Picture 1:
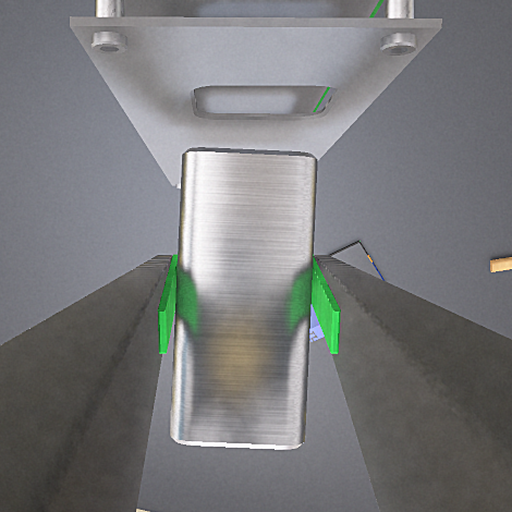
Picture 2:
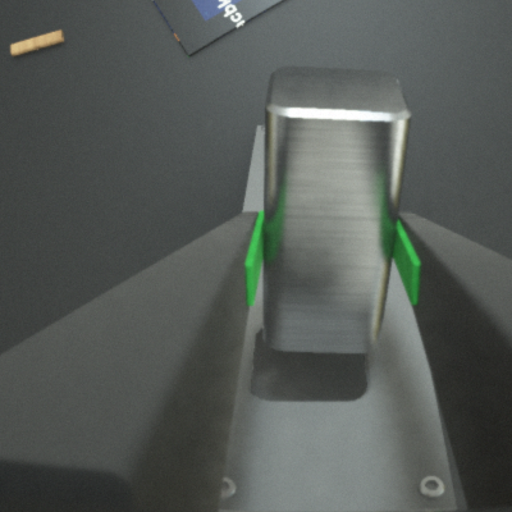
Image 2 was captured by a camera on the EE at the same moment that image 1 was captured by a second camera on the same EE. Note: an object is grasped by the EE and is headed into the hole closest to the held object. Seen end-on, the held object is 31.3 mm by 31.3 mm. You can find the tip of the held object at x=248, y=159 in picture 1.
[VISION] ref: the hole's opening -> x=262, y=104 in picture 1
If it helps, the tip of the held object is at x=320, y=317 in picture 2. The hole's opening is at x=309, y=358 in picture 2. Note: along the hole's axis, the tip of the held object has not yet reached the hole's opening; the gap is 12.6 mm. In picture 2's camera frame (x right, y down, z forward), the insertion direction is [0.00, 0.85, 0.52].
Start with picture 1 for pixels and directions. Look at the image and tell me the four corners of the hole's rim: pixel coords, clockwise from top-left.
x=192, y=86, x=341, y=86, x=319, y=119, x=198, y=119
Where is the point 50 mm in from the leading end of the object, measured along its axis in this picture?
x=239, y=362
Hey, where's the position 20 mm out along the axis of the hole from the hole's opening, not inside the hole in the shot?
x=262, y=187
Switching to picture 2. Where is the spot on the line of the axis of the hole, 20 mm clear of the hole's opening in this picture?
x=309, y=304
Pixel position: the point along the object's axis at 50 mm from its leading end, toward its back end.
x=332, y=154
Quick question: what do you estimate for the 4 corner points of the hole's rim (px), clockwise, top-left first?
x=256, y=321, x=361, y=321, x=369, y=399, x=249, y=398
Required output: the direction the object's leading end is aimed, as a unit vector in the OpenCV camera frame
[-0.04, 0.85, 0.52]
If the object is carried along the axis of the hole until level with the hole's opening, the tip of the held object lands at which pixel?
x=320, y=349
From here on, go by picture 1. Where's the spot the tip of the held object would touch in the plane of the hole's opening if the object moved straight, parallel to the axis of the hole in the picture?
x=248, y=108
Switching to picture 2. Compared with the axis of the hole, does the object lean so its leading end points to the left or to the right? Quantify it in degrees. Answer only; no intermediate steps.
Left, 2°
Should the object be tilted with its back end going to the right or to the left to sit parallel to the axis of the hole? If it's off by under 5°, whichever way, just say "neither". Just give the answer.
neither
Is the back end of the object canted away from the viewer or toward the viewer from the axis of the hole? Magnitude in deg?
0°
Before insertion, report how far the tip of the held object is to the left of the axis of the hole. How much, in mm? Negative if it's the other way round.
-3
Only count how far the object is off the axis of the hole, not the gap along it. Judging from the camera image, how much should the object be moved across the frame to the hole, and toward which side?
3 mm toward the left
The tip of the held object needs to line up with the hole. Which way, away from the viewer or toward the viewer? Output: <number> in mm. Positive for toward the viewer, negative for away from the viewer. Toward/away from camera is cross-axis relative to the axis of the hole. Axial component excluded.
4
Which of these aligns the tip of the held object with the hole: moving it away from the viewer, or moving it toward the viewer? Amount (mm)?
Toward, 4 mm
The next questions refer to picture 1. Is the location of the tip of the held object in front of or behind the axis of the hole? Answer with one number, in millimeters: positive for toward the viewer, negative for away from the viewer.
-3
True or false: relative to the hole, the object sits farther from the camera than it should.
True
